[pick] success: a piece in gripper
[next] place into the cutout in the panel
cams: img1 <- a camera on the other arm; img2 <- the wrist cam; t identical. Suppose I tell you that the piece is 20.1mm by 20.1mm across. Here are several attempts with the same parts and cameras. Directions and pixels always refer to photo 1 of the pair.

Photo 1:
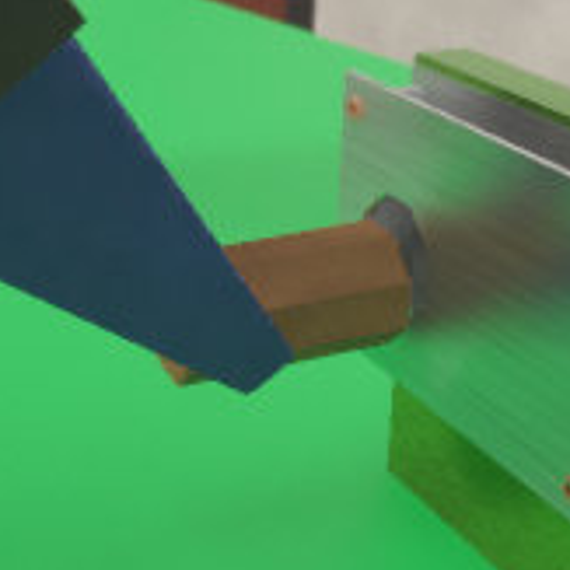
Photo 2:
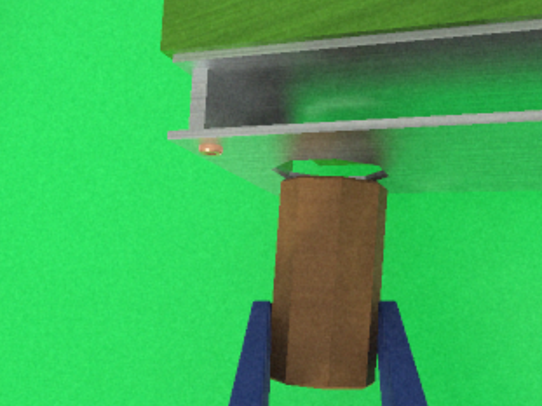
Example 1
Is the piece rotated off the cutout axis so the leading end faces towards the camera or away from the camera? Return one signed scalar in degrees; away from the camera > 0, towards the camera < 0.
-4
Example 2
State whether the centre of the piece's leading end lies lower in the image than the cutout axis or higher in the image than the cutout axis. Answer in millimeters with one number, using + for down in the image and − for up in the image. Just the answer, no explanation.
+3.6
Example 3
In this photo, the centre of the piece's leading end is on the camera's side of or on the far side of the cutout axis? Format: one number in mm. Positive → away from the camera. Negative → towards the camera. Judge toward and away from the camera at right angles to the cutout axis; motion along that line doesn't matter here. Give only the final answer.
+2.0
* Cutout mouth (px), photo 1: (392, 258)
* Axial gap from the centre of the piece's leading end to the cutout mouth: 1.2 mm

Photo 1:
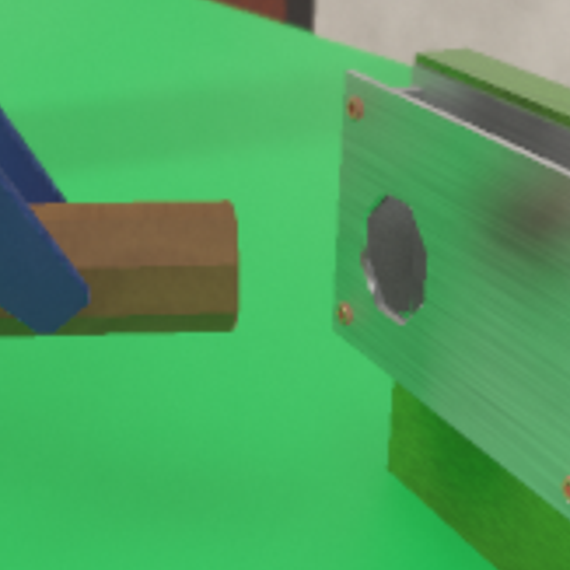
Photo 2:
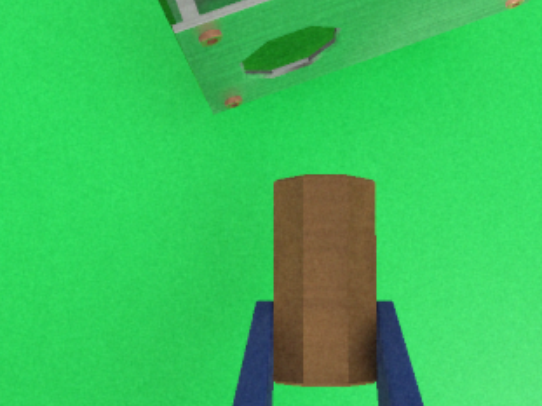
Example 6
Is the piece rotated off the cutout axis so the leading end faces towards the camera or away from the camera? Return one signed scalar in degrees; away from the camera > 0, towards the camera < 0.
-19
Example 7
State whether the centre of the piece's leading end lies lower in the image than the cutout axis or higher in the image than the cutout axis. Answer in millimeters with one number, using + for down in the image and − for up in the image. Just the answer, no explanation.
-2.6
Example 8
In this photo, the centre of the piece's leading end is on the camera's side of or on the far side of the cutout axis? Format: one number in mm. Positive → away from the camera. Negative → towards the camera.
+2.1
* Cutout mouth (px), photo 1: (392, 258)
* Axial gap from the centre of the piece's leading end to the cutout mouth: 28.4 mm

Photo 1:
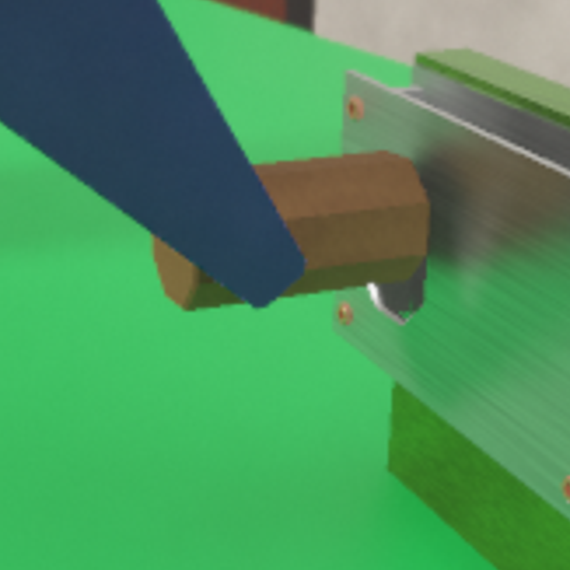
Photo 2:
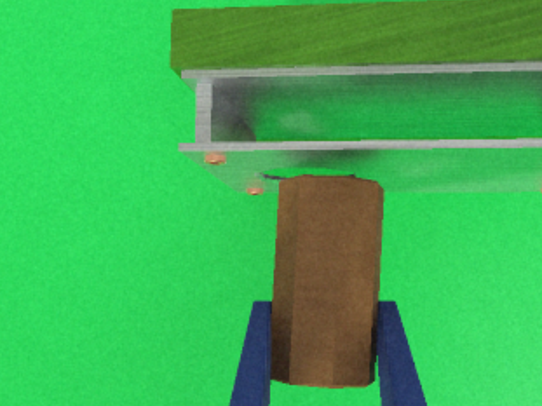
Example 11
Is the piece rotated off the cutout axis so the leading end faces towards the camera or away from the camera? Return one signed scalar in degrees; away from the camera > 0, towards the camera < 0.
-2
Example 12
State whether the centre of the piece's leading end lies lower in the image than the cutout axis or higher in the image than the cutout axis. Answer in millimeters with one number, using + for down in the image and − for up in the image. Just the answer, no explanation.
-7.1
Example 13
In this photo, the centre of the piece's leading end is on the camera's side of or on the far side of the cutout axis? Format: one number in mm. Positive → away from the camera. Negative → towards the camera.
-10.2
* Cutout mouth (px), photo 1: (392, 258)
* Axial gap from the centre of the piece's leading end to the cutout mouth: 3.1 mm

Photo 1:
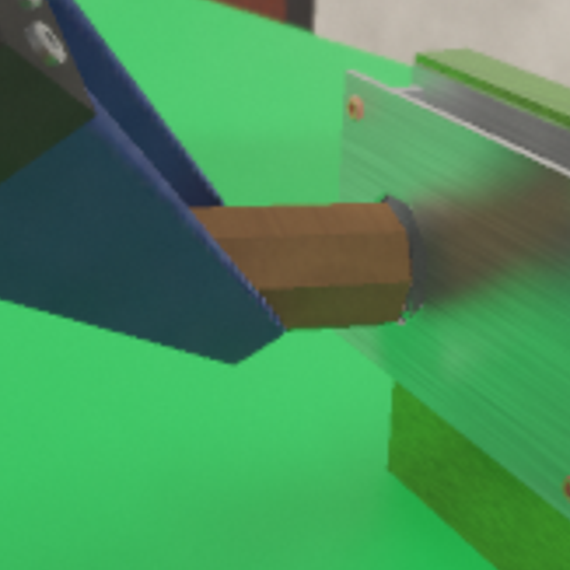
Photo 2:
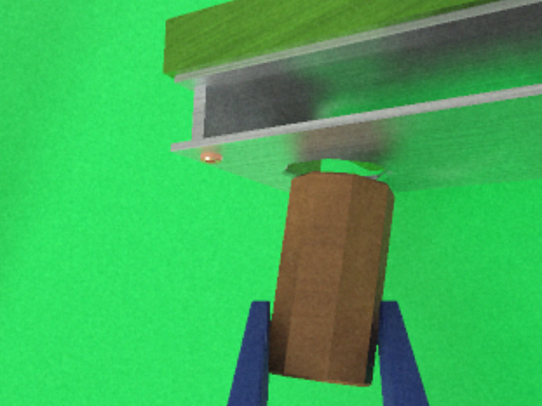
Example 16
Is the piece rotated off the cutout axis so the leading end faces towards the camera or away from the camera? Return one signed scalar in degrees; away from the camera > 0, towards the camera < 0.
-2
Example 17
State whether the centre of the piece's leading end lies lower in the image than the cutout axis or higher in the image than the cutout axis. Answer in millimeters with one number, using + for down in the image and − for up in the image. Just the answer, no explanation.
+0.9
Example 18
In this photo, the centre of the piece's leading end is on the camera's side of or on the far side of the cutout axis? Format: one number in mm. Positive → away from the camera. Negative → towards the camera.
-1.6
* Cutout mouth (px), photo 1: (392, 258)
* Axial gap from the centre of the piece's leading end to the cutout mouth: 2.6 mm

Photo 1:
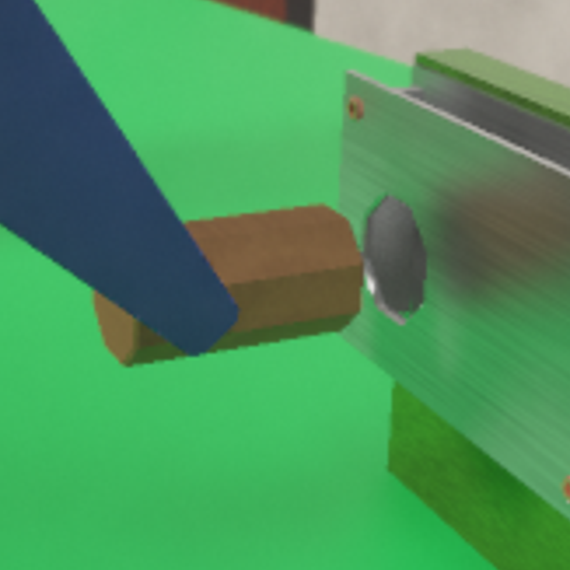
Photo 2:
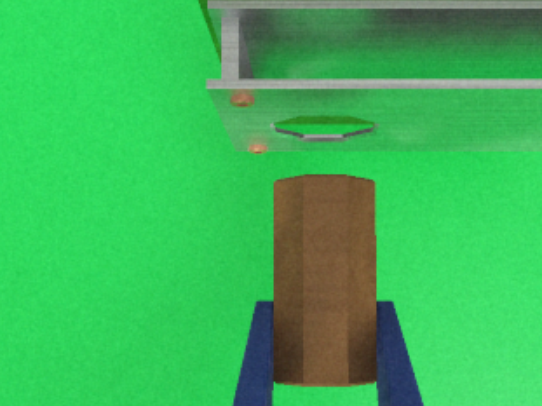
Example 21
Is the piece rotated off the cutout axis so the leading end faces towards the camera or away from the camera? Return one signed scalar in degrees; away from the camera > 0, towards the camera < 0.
0
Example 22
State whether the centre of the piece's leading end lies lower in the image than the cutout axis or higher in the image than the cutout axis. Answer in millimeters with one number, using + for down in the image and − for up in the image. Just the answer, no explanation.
0.0
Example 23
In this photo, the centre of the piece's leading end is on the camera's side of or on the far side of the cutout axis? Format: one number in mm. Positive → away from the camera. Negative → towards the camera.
0.0
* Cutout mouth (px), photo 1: (392, 258)
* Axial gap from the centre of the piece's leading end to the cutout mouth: 11.0 mm
